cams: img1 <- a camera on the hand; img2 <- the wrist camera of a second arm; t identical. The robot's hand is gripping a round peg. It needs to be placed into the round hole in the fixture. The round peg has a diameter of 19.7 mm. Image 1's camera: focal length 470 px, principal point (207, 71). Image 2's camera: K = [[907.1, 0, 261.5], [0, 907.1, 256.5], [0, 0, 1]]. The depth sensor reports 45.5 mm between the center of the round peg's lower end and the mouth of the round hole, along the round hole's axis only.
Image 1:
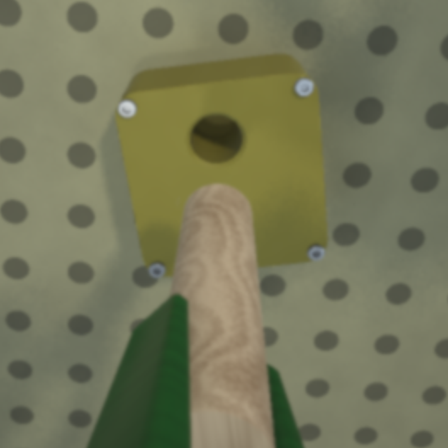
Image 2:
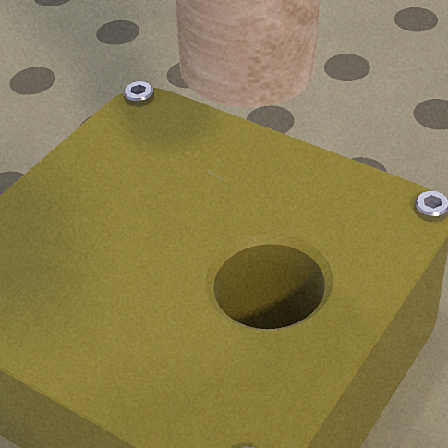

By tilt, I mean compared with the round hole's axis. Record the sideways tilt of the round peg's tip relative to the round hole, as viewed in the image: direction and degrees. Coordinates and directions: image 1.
Right, 2°

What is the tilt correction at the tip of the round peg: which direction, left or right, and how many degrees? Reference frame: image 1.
Left, 2°

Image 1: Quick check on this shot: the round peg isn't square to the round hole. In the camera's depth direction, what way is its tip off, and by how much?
Away from the camera, 2°

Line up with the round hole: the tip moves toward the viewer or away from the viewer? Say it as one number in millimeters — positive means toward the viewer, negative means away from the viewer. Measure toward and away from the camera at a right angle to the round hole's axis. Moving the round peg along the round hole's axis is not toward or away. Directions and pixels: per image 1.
+2.4

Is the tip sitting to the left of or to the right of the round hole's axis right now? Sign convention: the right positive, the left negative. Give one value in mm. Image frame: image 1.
-0.6

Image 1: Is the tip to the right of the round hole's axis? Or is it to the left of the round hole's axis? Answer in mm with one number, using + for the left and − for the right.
+0.6
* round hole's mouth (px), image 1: (216, 141)
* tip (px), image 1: (217, 215)
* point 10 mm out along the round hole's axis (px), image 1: (216, 152)
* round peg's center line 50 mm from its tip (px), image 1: (212, 362)
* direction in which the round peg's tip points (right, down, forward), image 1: [0.04, -0.25, 0.97]
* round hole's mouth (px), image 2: (269, 279)
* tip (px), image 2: (247, 65)
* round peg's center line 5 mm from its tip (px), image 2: (247, 36)
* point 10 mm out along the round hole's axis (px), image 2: (267, 242)
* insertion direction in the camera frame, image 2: [0.04, 0.67, 0.74]
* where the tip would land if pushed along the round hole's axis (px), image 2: (260, 272)
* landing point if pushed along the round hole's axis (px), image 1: (215, 146)
